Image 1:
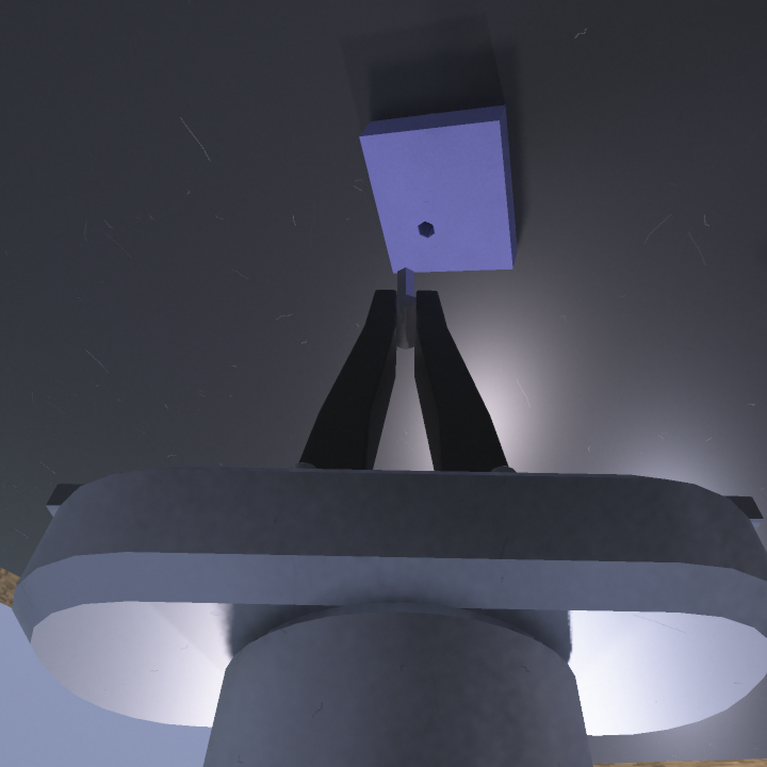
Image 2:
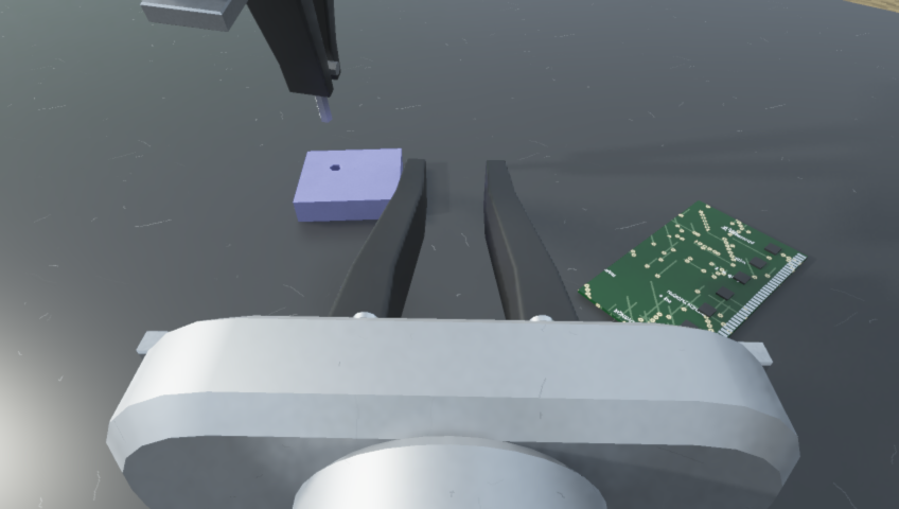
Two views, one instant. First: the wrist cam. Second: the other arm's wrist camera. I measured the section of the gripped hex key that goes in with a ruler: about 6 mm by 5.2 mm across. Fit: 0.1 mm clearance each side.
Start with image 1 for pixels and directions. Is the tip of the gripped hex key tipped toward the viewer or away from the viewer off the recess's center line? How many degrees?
9 degrees away
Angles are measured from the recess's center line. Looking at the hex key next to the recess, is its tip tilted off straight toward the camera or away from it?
Its tip is tilted off away from the camera.
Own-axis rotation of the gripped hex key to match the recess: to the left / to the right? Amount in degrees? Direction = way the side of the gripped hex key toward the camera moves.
12 degrees left
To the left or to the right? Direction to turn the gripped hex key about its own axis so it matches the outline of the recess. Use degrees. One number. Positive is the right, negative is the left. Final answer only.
-12
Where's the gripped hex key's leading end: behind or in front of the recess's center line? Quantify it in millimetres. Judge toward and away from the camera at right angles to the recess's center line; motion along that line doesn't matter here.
0.0 mm
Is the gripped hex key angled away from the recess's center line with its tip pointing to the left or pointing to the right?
left
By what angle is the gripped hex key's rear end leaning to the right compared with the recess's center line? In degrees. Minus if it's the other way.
12
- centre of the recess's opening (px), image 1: [426, 229]
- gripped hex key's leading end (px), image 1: [405, 274]
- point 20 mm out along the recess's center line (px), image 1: [412, 260]
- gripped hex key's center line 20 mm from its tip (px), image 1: [405, 310]
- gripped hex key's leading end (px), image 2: [326, 118]
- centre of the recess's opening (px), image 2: [335, 167]
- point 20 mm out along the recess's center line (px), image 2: [329, 134]
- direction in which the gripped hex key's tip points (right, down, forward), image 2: [-0.01, 0.51, 0.86]
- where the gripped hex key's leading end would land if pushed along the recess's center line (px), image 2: [335, 167]
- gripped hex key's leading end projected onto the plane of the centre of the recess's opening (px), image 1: [426, 229]
